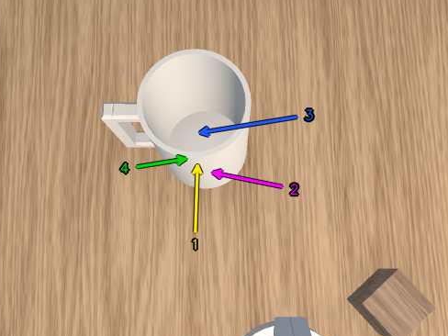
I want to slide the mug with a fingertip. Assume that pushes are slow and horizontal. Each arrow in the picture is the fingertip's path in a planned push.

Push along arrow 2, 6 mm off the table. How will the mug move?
It slides, and turns clockwise by about 15° (seen from above).
